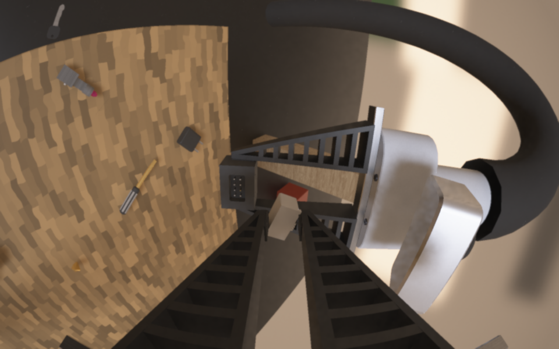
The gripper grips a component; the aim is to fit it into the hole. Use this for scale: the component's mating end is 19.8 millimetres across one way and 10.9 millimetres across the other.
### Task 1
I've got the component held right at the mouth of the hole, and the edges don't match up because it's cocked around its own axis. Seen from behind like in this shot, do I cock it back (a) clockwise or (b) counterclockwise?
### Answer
b
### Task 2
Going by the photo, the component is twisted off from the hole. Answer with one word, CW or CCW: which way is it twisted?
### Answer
CW
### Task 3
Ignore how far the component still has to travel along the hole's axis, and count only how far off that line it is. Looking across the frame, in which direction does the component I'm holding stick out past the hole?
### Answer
To the right.
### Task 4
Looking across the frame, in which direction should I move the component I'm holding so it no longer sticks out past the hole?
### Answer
To the left.
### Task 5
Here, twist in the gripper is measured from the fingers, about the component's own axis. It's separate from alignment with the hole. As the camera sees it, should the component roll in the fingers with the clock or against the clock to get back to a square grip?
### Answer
against the clock
